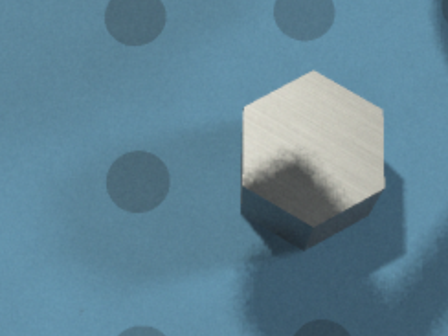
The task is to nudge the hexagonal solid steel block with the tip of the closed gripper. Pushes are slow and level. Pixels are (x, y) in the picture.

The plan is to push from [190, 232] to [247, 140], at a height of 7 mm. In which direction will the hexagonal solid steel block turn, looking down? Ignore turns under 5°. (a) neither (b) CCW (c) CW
c
